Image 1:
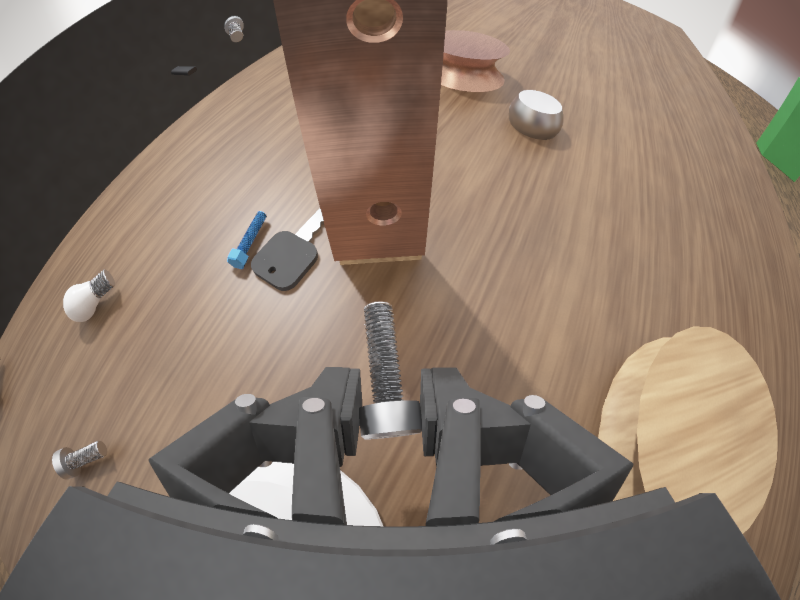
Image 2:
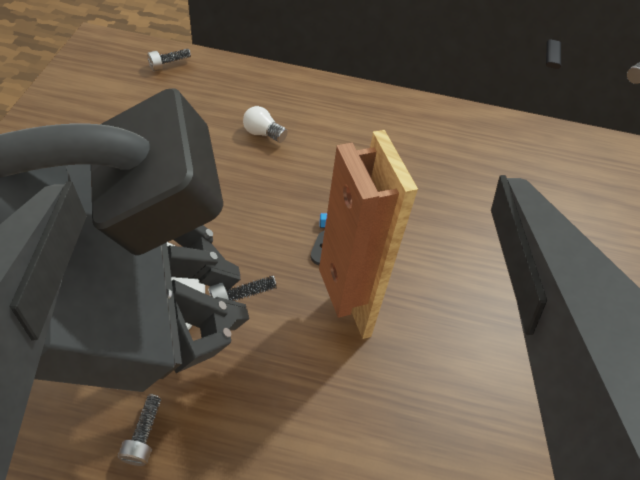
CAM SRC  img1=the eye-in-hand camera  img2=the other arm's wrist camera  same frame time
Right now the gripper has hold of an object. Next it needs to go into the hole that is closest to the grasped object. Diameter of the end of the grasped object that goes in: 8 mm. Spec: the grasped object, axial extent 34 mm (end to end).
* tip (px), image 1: (378, 307)
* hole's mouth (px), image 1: (383, 214)
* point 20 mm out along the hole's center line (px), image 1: (387, 267)
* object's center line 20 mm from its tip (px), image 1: (386, 380)
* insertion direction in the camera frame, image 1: [-0.08, -0.88, 0.46]
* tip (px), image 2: (274, 281)
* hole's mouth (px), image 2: (333, 272)
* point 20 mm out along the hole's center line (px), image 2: (298, 280)
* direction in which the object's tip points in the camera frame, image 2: [0.93, -0.28, 0.23]
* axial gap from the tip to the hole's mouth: 32 mm
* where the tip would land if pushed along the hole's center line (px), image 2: (331, 268)
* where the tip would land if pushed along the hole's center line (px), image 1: (373, 216)

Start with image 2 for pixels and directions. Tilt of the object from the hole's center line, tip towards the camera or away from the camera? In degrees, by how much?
2 degrees towards

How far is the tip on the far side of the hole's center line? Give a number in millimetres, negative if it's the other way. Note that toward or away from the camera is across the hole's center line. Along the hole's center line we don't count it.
2

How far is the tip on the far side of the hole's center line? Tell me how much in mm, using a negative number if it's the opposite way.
2

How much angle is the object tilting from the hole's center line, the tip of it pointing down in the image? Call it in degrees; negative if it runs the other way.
-4

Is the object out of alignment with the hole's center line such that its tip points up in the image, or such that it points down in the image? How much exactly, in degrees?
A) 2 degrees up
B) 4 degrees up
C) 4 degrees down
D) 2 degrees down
B
